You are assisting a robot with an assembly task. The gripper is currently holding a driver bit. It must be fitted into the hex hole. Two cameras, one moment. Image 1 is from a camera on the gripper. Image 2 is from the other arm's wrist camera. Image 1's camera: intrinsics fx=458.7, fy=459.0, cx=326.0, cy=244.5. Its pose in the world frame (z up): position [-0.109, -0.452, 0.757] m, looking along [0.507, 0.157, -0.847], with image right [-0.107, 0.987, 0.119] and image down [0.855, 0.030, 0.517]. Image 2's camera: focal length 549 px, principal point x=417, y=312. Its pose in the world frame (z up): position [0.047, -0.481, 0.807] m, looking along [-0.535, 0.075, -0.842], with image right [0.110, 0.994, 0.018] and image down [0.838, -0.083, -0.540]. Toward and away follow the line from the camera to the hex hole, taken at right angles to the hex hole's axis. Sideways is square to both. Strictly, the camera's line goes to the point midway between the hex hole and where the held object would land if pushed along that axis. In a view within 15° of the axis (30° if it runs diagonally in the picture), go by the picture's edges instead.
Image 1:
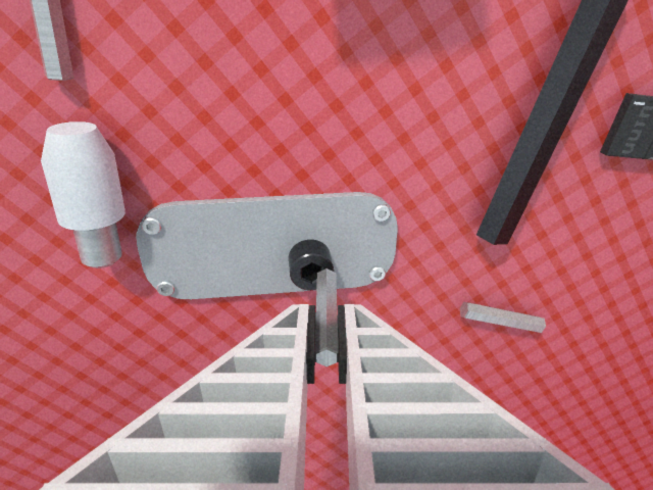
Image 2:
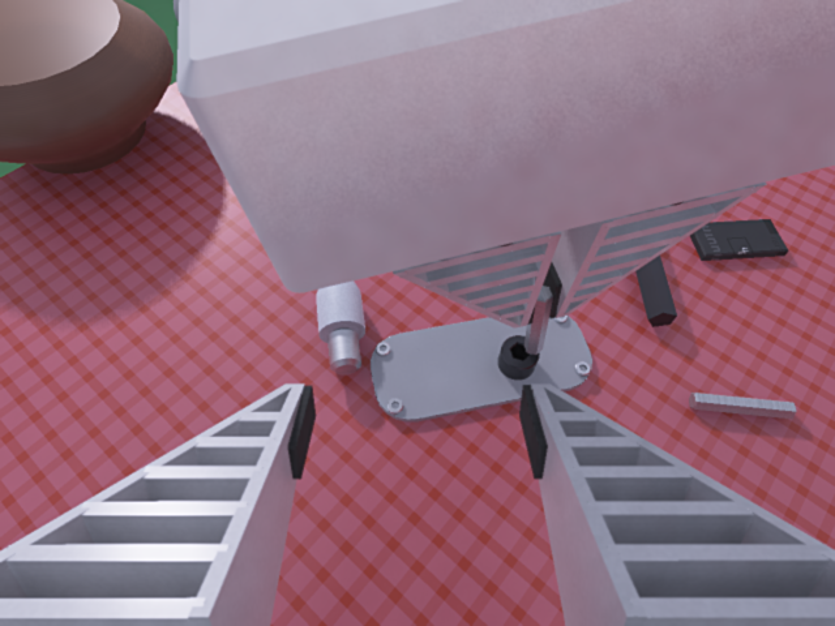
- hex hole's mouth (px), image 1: x=312, y=273
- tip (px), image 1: x=326, y=276
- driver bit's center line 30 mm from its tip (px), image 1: x=326, y=351
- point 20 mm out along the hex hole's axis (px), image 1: x=319, y=318
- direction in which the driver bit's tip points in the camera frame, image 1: [0.00, -0.51, 0.86]
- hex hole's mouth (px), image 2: x=520, y=351
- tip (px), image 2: x=533, y=347
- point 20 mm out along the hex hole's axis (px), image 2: x=532, y=319
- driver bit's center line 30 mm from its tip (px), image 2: x=541, y=297
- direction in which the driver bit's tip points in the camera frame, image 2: [0.10, 0.52, 0.85]
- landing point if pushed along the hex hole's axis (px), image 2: x=532, y=350
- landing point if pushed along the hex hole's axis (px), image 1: x=325, y=273
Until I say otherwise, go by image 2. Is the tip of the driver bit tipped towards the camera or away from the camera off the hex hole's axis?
away
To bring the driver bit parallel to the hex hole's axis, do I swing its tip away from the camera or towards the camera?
towards
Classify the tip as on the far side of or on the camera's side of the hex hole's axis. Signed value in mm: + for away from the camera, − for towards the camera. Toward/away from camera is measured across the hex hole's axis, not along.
2.1
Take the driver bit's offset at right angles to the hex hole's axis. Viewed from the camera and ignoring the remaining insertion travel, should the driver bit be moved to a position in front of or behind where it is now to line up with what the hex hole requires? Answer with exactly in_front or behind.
in_front
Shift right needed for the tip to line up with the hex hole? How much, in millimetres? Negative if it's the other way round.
-3.4
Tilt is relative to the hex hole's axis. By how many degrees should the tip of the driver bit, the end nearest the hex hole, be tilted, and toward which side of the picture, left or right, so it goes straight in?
6° to the left
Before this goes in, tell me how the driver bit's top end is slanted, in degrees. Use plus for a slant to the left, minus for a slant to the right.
+6°
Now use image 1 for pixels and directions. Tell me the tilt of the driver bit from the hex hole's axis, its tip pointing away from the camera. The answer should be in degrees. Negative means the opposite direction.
1
